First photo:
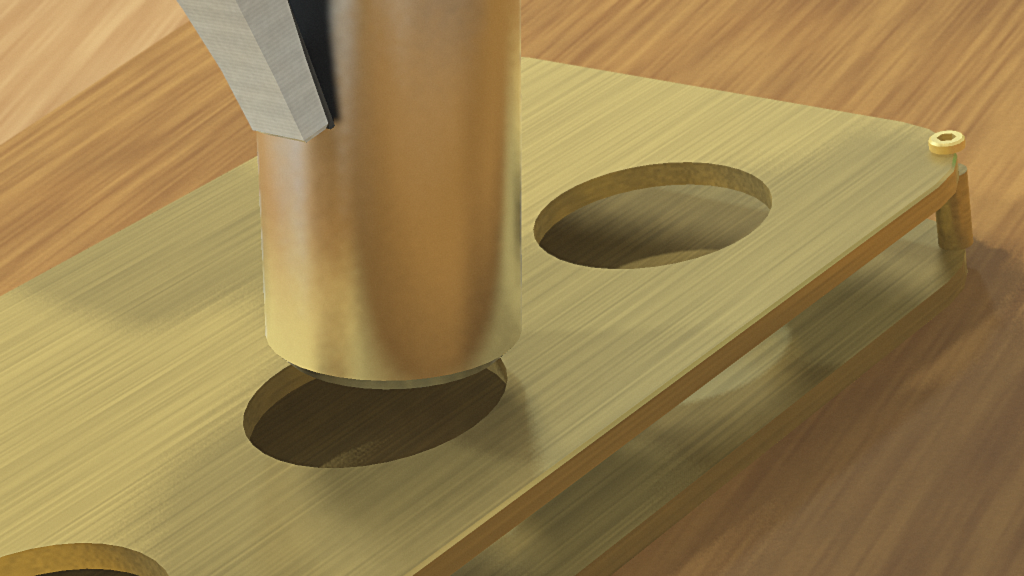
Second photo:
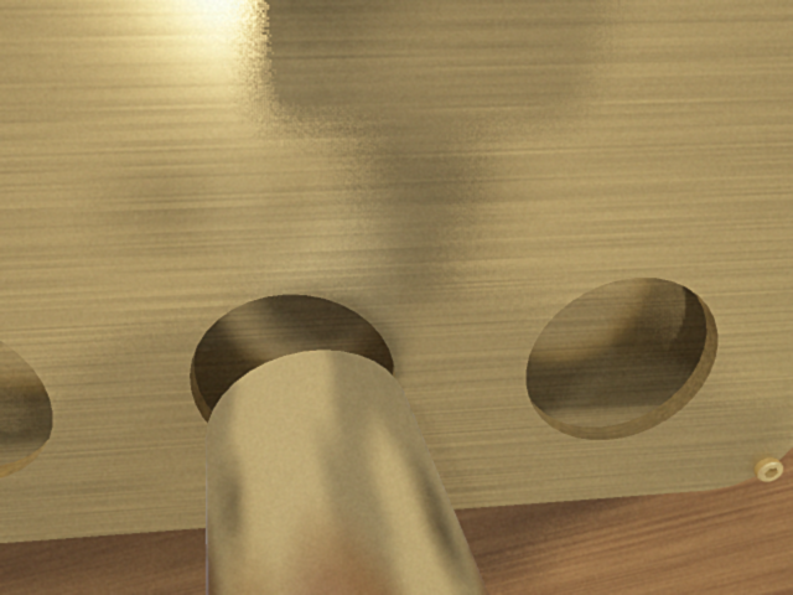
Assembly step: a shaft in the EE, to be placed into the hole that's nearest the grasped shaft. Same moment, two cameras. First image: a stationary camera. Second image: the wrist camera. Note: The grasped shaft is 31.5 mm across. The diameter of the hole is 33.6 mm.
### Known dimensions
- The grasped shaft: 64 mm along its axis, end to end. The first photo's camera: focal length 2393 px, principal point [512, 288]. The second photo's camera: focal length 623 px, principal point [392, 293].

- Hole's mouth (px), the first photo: [375, 396]
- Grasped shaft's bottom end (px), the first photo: [394, 343]
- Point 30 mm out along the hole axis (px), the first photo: [328, 180]
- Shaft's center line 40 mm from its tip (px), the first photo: [386, 30]
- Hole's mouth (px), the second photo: [294, 383]
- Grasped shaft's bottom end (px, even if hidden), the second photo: [309, 424]
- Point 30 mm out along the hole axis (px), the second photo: [282, 529]
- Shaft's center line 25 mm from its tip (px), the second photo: [337, 560]
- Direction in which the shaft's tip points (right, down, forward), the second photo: [-0.25, -0.51, 0.82]
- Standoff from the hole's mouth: 7.0 mm
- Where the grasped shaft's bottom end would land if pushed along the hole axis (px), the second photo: [310, 396]
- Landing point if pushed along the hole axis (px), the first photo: [404, 392]
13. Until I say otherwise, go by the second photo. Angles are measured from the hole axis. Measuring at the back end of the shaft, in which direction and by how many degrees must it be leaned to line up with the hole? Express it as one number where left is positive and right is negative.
+10°
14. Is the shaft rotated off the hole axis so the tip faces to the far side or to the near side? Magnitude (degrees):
Near side, 2°
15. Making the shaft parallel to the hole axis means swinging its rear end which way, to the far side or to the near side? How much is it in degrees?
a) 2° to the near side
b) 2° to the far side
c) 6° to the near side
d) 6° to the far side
a
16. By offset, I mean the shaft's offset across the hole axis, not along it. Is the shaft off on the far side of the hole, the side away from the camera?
Yes
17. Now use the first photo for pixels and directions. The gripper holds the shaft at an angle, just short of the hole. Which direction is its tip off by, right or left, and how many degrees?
Left, 10 degrees
